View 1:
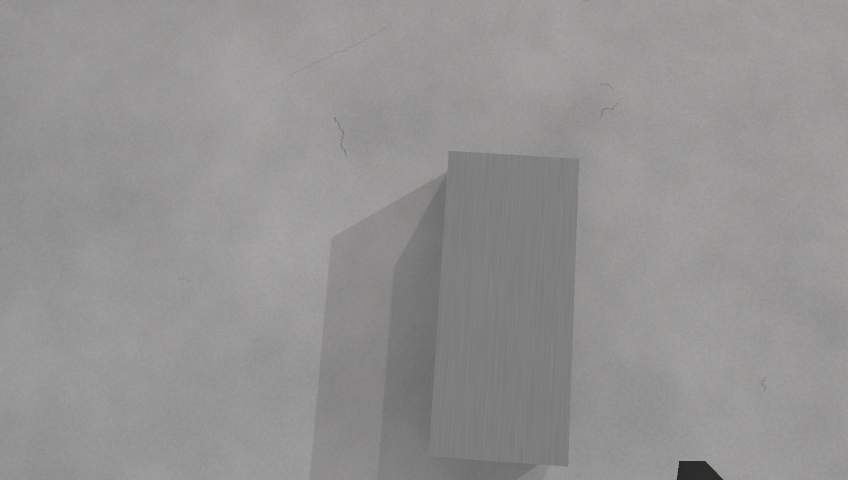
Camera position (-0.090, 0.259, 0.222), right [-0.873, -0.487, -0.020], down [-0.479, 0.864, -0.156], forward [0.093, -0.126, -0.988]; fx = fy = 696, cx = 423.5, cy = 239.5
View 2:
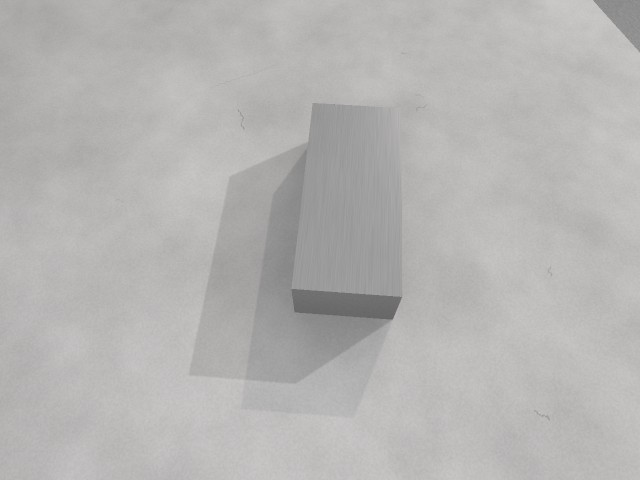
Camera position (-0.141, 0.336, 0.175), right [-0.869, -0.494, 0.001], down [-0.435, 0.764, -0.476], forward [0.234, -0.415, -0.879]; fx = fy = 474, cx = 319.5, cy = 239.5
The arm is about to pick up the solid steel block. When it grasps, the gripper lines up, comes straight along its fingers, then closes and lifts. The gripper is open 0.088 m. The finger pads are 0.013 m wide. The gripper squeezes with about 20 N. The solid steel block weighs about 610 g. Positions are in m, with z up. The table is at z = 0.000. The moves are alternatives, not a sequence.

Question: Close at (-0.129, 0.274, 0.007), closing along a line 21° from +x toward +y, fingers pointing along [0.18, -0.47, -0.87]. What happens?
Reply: It slips out as the fingers close.

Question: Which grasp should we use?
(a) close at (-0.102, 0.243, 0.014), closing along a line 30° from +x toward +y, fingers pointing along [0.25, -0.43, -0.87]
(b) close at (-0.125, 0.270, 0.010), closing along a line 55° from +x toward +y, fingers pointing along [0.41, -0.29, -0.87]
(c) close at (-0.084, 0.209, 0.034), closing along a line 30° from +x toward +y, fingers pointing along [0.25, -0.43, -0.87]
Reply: (a)

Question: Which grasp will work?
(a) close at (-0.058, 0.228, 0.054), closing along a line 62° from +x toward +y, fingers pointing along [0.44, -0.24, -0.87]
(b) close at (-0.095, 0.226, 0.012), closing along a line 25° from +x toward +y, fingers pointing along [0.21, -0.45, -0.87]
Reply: (b)

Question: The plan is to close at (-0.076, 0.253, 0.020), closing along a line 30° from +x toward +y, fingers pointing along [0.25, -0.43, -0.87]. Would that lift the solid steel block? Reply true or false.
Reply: false

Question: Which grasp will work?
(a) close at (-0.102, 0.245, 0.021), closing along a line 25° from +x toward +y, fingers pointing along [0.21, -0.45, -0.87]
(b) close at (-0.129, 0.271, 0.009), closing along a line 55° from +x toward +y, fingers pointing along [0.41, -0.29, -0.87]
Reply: (a)

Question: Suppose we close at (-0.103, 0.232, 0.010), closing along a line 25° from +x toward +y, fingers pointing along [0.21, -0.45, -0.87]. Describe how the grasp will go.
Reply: It's held firmly, and lifts cleanly.

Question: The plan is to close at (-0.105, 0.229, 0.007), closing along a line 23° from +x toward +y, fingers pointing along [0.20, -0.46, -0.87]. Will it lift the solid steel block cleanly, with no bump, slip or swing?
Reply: Yes.

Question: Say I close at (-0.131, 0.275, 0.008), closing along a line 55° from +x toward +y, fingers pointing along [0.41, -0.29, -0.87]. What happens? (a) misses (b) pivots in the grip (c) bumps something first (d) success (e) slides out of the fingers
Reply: e
